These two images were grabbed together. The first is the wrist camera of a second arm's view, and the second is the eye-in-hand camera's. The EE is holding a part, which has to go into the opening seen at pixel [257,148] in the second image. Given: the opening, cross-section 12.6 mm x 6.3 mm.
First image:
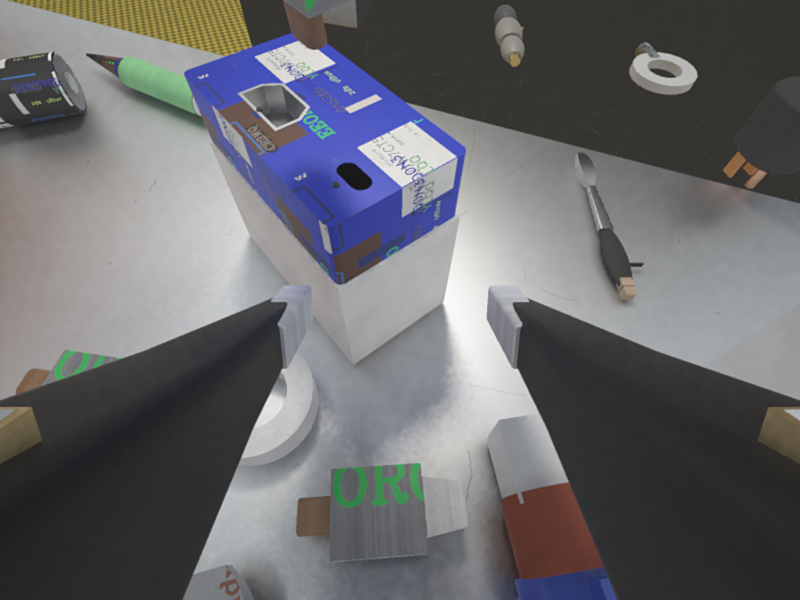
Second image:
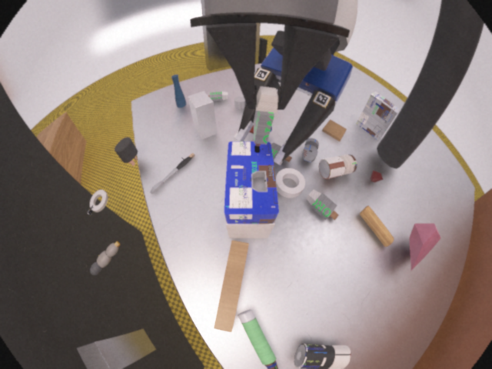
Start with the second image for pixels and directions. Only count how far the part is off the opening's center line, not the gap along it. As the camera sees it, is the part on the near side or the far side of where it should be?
the near side

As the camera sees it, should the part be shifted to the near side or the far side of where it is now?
the far side

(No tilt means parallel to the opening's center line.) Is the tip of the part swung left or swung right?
It's swung left.

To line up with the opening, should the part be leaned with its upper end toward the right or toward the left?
Its upper end should be leaned toward the left.

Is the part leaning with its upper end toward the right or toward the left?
Its upper end is leaning toward the right.
